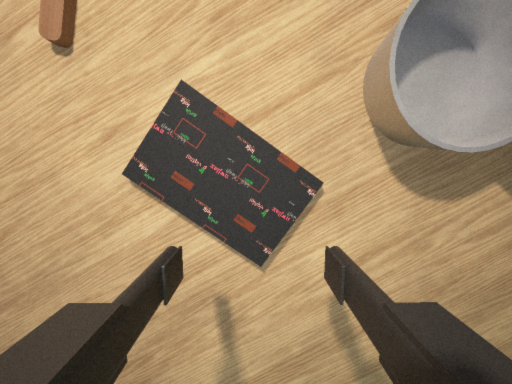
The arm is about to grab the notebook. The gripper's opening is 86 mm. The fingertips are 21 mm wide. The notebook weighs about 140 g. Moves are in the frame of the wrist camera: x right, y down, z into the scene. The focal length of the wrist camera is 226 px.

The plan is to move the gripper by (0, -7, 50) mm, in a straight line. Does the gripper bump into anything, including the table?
No
